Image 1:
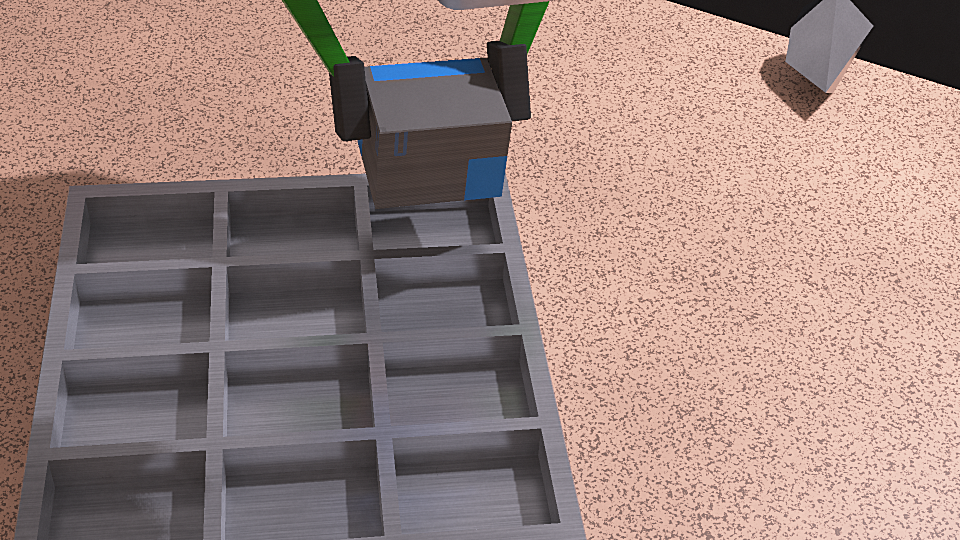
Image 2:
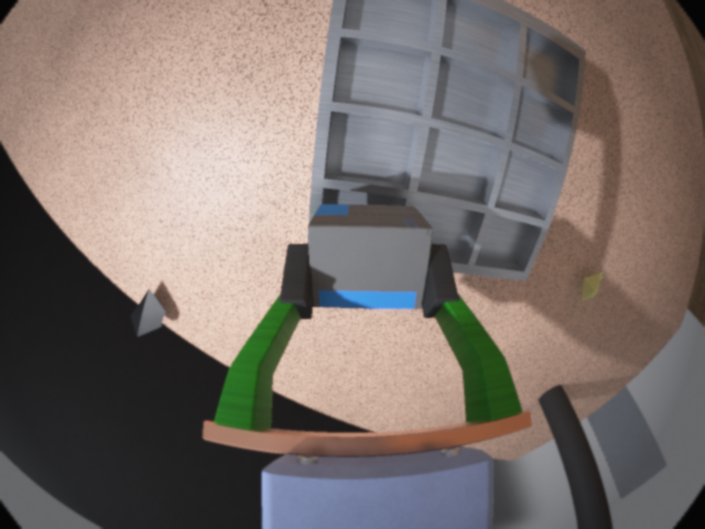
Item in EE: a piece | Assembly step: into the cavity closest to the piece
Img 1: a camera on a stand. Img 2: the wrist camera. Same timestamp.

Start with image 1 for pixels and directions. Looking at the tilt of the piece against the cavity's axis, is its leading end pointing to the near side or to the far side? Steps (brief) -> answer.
Leading end at x=428, y=169
30 mm back along its center line: x=434, y=97
If it were straight, that would be at x=430, y=92
The difference has a component of 4.2 px to the near side
At about 1.87 px/mm, that's 4.2 / 1.87 = 2.2 mm
Its rear end leans asin(2.2 / 30) = 4° that way, so its leading end points to the far side
Answer: far side

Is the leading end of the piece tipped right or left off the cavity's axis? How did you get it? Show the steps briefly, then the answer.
Leading end at x=428, y=169
30 mm back along its center line: x=434, y=97
If it were straight, that would be at x=430, y=92
The difference has a component of 4.7 px right
At about 3.26 px/mm, that's 4.7 / 3.26 = 1.4 mm
Its rear end leans asin(1.4 / 30) = 3° that way, so its leading end points left
Answer: left

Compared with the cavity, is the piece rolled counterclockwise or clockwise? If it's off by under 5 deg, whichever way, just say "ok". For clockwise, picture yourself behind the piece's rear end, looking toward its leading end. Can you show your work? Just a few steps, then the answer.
Across its leading end, its midline runs from x=366, y=175 to x=489, y=164
Matched to the cavity, that would run from x=365, y=170 to x=491, y=169
So it's rolled about 7° counterclockwise
Answer: counterclockwise
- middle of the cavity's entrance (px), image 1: x=433, y=213
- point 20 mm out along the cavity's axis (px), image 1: x=434, y=166
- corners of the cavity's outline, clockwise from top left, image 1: x=367, y=185, x=490, y=180, x=503, y=243, x=373, y=249
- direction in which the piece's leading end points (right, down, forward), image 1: [-0.09, 0.69, 0.72]
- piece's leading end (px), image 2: x=366, y=239
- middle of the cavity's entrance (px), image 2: x=360, y=223
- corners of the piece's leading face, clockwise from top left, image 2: x=320, y=204, x=414, y=206, x=408, y=271, x=323, y=269
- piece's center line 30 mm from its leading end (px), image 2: x=369, y=269
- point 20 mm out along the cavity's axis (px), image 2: x=362, y=240
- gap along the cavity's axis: 18.7 mm
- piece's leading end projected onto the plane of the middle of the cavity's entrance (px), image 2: x=364, y=223
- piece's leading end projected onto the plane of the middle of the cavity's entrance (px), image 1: x=427, y=214

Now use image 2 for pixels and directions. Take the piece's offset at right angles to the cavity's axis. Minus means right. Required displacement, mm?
2.0 mm

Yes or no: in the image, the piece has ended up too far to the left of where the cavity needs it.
No
